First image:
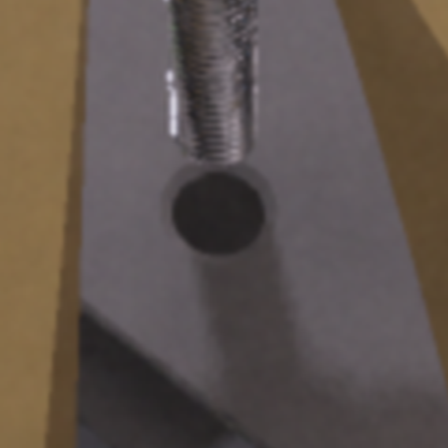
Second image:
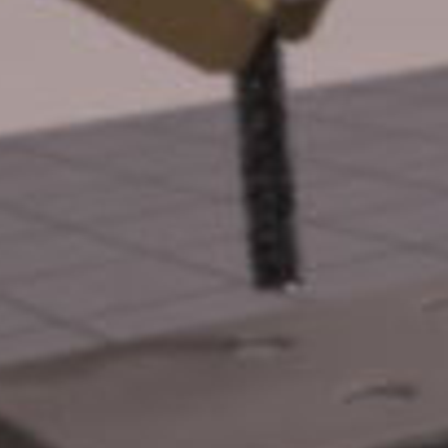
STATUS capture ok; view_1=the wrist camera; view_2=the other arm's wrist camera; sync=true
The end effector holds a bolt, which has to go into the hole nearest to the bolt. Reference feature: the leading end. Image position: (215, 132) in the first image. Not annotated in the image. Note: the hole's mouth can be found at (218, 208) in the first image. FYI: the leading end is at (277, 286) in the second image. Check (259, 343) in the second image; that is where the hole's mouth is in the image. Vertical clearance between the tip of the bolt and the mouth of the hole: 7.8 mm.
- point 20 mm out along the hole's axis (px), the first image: (222, 90)
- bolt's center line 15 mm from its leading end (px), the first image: (213, 41)
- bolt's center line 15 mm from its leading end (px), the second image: (267, 173)
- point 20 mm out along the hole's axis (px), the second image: (245, 195)
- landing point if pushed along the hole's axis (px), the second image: (282, 343)
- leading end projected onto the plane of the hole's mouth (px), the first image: (214, 176)
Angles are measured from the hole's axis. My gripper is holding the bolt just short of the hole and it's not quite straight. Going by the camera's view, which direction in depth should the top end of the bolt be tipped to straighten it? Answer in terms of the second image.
Toward the camera
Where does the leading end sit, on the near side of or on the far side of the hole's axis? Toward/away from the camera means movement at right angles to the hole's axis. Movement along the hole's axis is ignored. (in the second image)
near side
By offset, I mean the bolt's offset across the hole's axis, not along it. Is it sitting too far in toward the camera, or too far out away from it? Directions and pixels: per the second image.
Too far in toward the camera
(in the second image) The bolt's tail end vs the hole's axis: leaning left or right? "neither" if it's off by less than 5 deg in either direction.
neither
